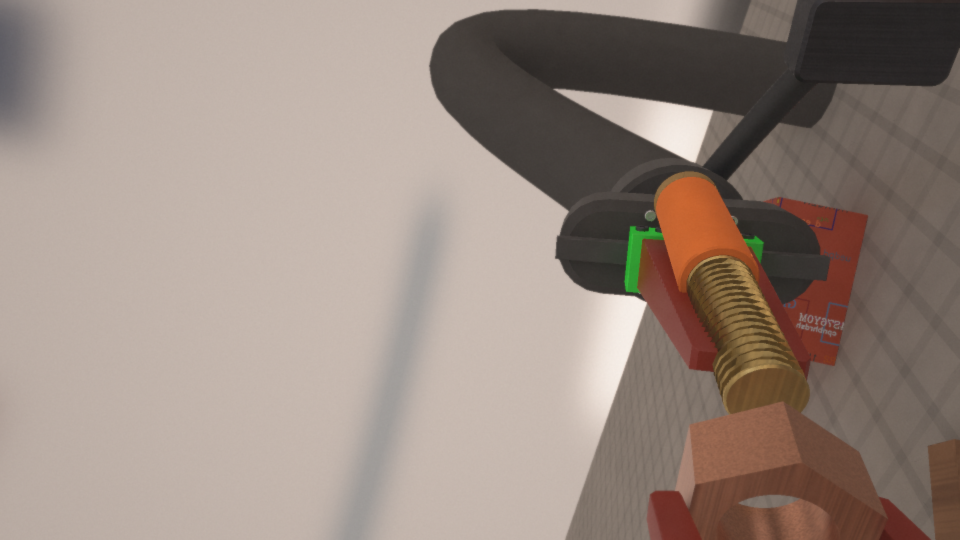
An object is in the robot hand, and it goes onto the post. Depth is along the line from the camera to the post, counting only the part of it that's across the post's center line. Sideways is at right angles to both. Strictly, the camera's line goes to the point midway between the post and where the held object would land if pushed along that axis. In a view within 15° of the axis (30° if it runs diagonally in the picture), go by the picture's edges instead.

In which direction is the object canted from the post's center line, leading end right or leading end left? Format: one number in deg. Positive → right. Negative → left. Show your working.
Leading end at (761, 470)
10 mm back along its center line: (770, 508)
If it were straight, that would be at (775, 510)
The difference has a component of 4.2 px left
At about 5.44 px/mm, that's 4.2 / 5.44 = 0.8 mm
Its rear end leans asin(0.8 / 10) = 5° that way, so its leading end points right
Final answer: 5
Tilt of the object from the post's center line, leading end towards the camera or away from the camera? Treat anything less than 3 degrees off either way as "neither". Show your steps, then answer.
If it were straight, the object would be seen about 48° from end-on
It's seen about 44° from end-on
Its rear end leans 48 - 44 = 4° towards the camera, so its leading end points away from the camera
Final answer: away
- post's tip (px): (766, 398)
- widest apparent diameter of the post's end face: 82 px
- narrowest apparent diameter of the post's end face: 58 px
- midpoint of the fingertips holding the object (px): (762, 503)
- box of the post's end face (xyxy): [726, 368, 808, 427]
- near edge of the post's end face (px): (756, 370)
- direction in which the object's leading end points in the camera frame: [0.23, -0.44, 0.87]
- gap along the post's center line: 21.1 mm
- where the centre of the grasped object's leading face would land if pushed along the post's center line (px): (738, 402)
